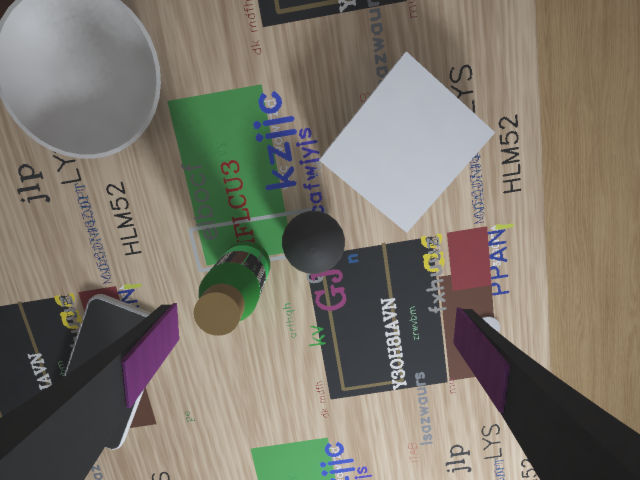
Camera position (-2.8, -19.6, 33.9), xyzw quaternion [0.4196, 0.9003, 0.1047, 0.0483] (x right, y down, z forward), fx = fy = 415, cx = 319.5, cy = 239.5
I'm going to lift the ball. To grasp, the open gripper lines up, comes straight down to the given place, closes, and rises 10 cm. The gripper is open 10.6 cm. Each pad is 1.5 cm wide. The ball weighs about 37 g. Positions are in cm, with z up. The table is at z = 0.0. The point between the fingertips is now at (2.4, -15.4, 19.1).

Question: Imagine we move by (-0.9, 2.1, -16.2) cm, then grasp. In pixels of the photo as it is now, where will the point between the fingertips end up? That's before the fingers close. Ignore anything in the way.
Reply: (346, 242)

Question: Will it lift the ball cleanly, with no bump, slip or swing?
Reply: Yes

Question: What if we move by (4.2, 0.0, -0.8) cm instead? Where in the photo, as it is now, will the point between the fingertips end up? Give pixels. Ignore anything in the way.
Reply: (253, 385)

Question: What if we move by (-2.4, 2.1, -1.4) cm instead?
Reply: (393, 298)

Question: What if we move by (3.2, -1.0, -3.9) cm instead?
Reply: (258, 323)

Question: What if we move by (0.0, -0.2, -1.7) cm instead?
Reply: (313, 303)
